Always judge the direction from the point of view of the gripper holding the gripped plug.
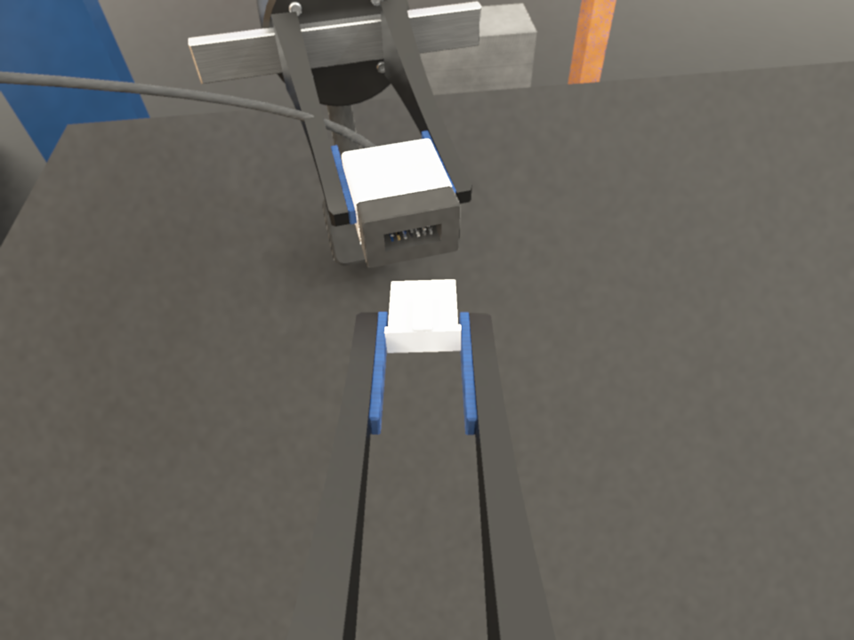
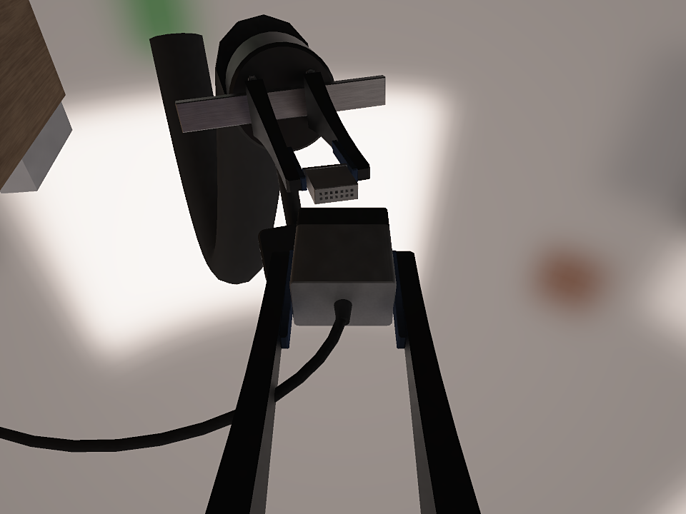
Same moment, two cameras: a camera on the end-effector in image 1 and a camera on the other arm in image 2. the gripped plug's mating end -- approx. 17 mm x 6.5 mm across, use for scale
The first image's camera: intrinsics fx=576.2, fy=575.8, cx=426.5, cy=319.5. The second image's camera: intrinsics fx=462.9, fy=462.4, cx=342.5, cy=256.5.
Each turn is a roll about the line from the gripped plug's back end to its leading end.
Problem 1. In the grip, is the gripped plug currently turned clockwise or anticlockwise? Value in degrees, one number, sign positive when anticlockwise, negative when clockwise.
3
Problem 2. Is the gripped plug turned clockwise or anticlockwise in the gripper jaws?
Anticlockwise
